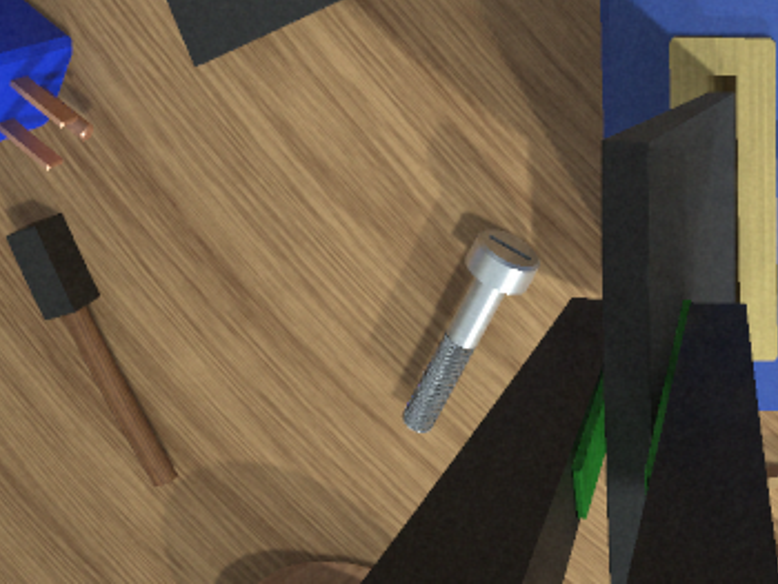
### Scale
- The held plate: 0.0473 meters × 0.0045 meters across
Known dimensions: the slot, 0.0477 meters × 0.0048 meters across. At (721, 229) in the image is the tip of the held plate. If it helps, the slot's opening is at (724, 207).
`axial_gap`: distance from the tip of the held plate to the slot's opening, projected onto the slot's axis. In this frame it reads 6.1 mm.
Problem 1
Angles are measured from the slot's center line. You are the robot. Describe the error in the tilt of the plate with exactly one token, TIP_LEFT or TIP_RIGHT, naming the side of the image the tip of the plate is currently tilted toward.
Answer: TIP_RIGHT
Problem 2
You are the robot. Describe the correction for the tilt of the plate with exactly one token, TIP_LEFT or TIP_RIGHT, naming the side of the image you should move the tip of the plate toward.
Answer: TIP_LEFT
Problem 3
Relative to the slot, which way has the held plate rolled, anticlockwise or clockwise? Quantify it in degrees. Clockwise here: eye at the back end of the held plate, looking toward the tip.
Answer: 0 degrees
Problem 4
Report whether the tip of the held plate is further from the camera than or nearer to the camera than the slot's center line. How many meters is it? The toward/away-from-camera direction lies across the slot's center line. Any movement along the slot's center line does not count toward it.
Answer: Further, 0.0019 m
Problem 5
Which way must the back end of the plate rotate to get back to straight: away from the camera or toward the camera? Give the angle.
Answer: Away from the camera, 9°
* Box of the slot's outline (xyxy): [708, 75, 740, 329]
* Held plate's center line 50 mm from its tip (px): (679, 297)
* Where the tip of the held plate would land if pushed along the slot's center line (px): (723, 217)
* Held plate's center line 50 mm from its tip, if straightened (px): (692, 361)
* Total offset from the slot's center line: 0.0019 m
